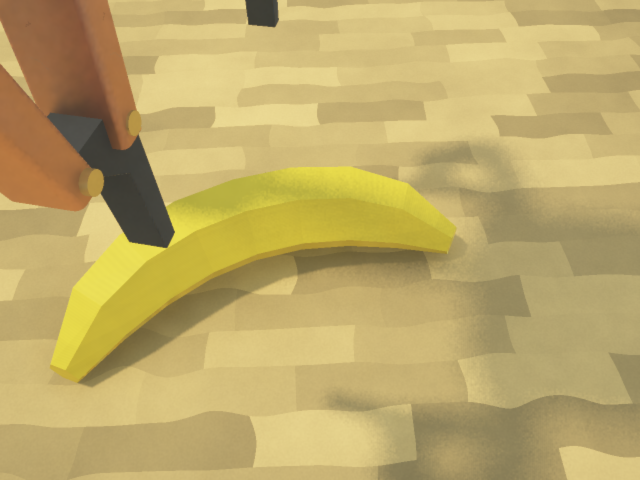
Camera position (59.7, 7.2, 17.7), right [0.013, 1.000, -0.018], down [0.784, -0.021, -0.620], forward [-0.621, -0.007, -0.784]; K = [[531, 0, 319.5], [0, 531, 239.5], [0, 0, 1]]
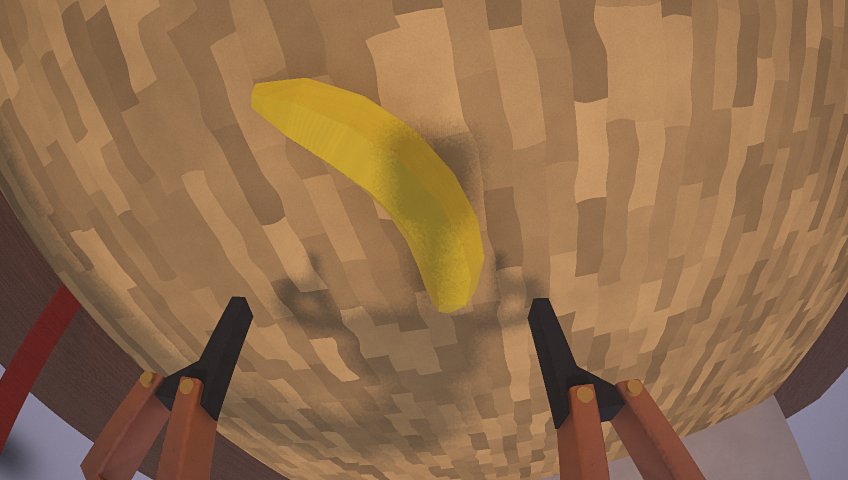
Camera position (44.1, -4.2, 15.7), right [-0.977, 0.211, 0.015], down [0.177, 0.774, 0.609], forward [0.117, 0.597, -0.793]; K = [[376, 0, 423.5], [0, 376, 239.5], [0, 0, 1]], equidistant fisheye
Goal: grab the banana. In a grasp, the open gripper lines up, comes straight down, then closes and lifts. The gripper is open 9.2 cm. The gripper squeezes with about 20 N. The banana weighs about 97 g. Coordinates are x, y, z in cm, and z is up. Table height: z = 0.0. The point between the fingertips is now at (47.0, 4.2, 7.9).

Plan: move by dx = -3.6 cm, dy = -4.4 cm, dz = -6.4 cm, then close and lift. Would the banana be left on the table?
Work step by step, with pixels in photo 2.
Open fingertips: (337, 91) and (570, 97)
Their height above the table: 1.6 cm
Way in: a finger hits the banana at (321, 110).
Answer: Yes
